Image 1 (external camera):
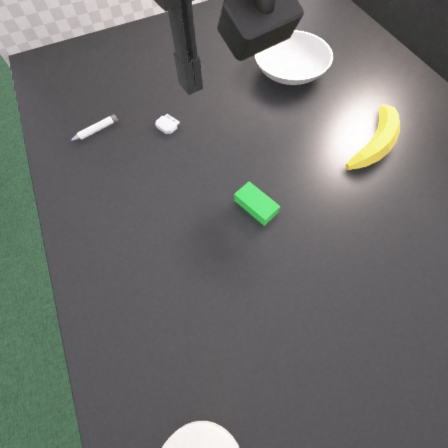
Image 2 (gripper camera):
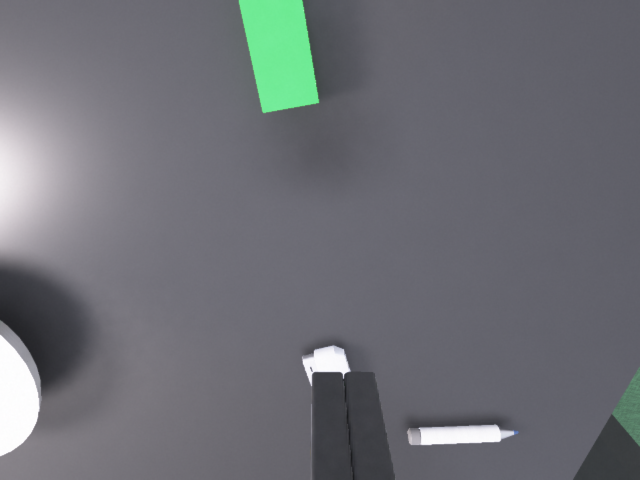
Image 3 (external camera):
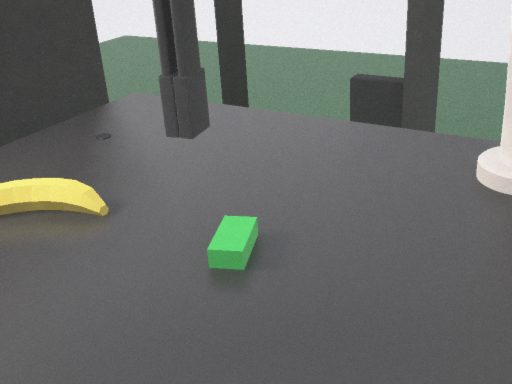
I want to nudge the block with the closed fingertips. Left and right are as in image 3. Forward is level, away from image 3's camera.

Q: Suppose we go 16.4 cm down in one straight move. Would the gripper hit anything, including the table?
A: Yes
